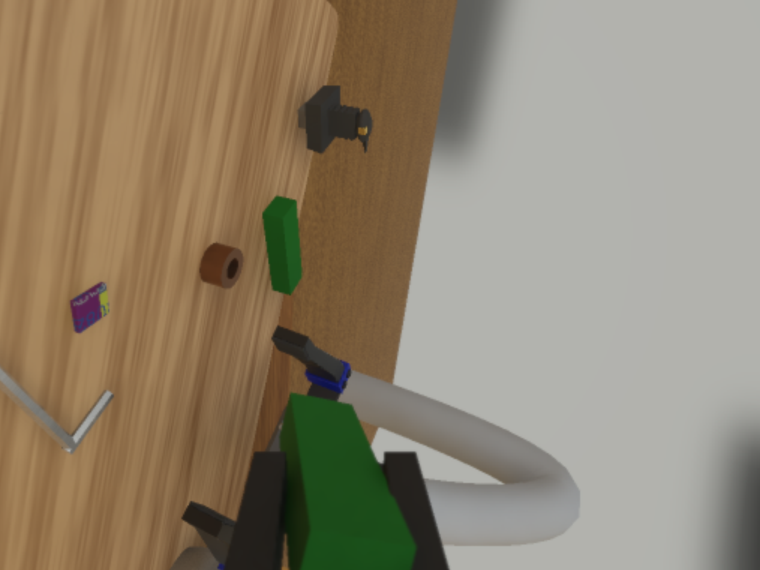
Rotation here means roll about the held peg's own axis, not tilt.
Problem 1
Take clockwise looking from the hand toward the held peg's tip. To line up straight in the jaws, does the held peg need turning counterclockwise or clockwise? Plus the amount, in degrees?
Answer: counterclockwise, 14°
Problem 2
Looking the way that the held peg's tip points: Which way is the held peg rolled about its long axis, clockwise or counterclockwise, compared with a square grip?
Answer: clockwise
